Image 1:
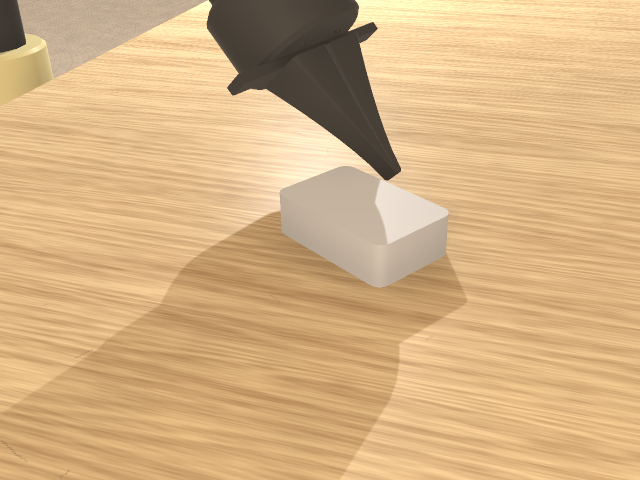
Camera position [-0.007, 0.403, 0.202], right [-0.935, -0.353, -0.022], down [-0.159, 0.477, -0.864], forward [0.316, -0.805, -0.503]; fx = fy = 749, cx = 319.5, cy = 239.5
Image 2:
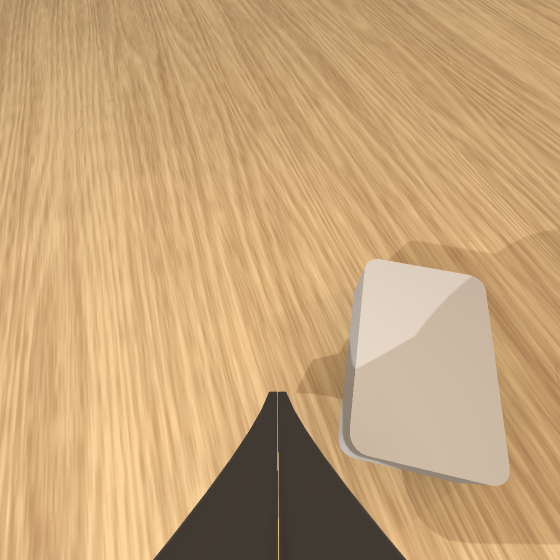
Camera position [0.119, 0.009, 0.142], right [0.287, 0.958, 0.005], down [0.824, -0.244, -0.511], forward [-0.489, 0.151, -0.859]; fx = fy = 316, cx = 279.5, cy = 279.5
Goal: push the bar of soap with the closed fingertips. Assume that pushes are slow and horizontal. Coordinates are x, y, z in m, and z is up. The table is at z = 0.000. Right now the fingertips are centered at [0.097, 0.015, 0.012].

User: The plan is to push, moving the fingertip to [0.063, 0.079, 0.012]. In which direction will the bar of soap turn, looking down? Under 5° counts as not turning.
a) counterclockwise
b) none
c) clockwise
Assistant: c

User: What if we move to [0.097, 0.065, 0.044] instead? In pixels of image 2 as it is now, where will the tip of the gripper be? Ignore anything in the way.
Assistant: [425, 336]

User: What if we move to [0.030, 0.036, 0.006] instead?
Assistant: [279, 259]

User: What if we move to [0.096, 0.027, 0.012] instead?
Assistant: [305, 390]

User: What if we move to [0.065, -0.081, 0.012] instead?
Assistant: [21, 392]

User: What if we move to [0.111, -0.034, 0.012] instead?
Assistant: [152, 484]

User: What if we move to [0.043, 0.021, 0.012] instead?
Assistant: [257, 283]

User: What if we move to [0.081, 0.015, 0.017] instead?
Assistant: [266, 358]
